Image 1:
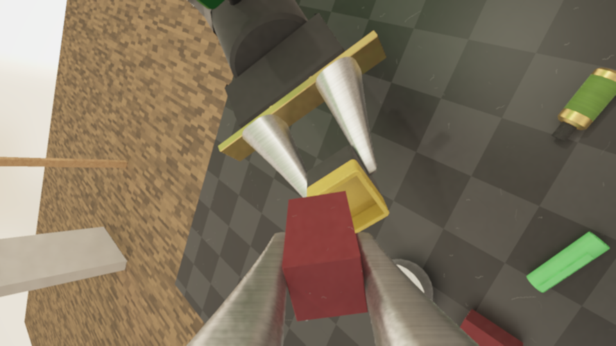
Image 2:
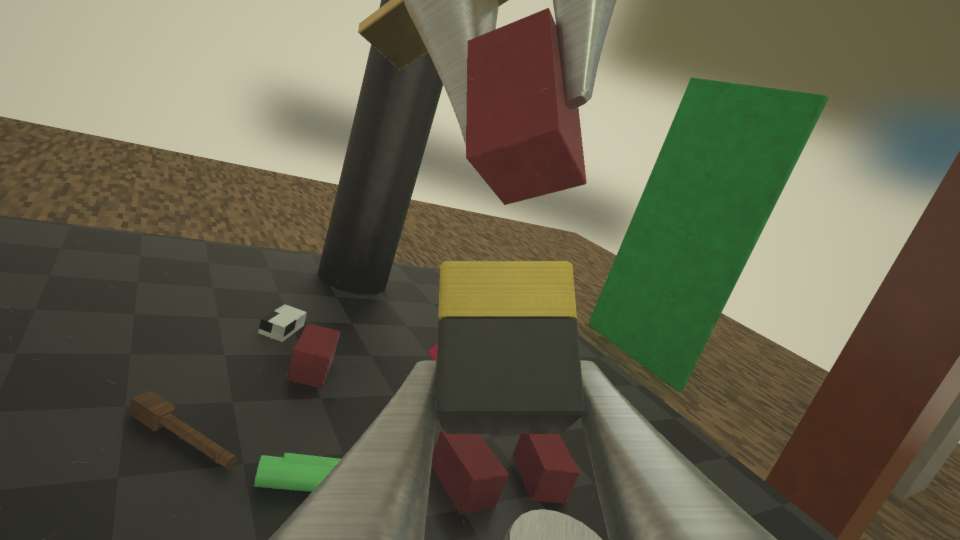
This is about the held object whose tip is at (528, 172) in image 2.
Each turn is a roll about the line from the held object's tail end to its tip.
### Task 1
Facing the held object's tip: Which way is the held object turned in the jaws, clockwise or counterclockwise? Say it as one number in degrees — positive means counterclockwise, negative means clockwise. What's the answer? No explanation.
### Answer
-10
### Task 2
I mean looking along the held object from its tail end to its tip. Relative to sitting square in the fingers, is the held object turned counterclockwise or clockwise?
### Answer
counterclockwise
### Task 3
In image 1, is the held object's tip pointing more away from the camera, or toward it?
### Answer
away
